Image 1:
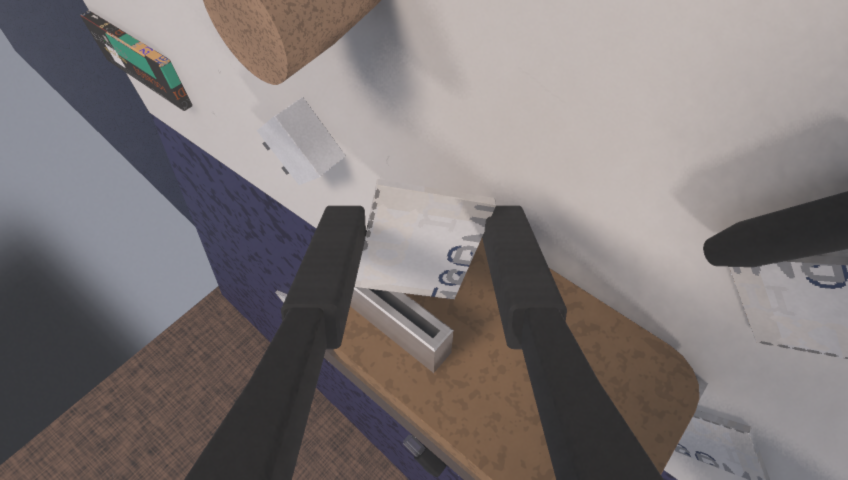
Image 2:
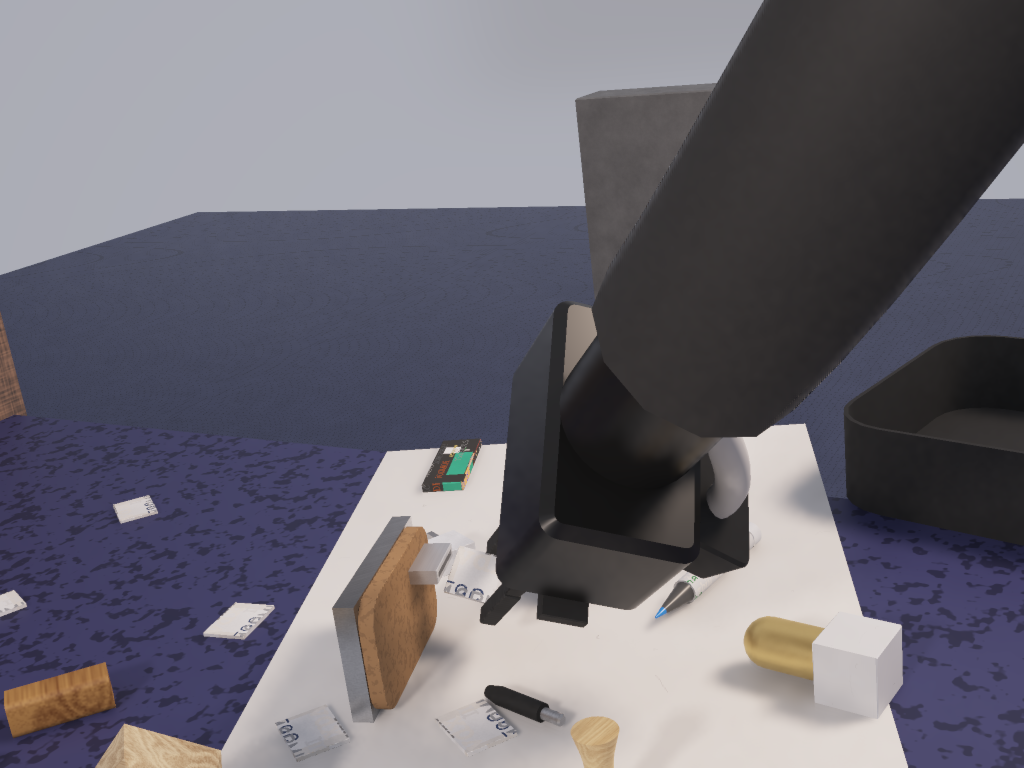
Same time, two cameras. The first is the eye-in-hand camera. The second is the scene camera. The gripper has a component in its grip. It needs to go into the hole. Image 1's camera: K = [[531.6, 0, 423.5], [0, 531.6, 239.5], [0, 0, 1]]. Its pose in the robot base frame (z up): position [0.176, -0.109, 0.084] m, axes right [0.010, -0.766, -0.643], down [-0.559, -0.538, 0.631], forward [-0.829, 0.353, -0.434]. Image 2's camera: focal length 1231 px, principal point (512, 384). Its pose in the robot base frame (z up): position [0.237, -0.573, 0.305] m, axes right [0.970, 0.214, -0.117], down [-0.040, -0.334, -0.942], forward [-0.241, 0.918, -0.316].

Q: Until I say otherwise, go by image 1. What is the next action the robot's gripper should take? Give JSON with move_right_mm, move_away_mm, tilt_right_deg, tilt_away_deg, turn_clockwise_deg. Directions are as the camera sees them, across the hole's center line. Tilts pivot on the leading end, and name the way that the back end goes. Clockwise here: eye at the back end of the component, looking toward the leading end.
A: {"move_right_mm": -2.2, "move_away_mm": -2.1, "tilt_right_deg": -14, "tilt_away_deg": -7, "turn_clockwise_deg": 40}
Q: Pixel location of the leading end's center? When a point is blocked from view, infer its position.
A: (405, 290)
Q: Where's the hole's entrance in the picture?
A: (397, 304)
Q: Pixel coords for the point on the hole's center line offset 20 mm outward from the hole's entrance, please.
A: (392, 259)
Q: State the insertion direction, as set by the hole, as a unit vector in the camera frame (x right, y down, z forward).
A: [0.00, 0.57, 0.82]
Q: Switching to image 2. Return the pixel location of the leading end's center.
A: (451, 568)
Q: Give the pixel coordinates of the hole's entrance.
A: (445, 563)
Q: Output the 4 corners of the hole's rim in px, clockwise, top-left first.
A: (450, 548), (451, 553), (438, 578), (438, 572)
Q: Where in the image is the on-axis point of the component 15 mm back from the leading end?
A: (481, 576)
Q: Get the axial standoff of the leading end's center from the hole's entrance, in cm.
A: 0.30
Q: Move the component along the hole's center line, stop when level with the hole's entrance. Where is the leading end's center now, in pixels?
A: (445, 568)
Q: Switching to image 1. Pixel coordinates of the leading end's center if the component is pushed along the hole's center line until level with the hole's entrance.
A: (405, 296)
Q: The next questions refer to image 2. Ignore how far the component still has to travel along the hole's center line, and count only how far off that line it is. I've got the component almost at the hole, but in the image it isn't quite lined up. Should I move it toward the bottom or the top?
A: top
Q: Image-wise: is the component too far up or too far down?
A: Too far down
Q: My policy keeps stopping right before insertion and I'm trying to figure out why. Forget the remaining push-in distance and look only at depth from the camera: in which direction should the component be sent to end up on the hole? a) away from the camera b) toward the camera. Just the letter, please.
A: b
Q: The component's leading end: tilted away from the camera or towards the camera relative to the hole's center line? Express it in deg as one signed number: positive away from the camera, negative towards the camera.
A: -3
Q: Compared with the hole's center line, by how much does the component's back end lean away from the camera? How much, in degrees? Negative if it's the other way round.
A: 3
